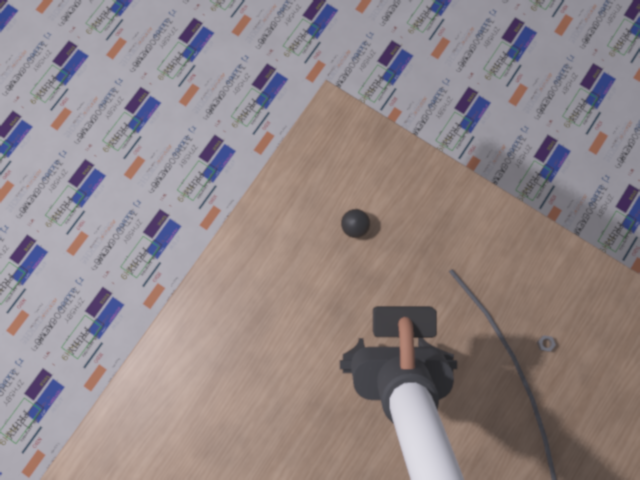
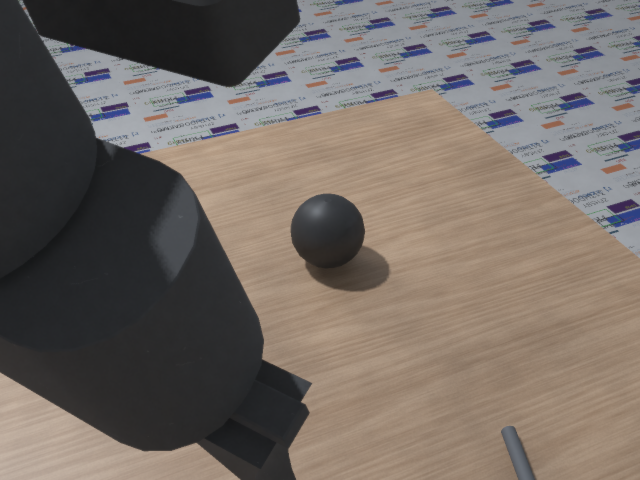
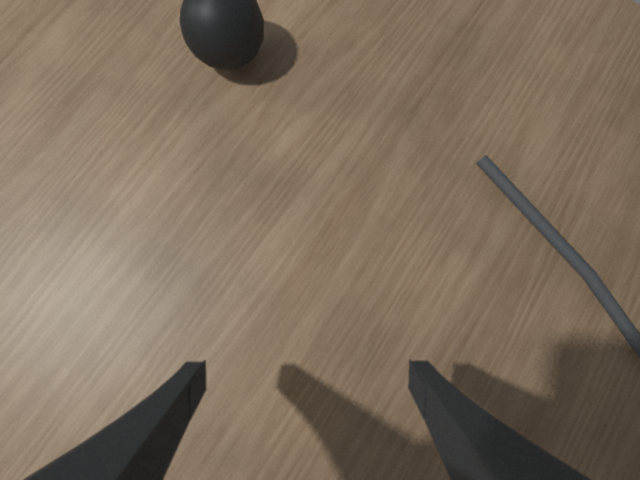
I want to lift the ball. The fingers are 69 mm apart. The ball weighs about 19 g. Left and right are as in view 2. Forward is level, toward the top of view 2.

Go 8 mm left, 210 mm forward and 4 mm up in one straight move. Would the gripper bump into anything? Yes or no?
No
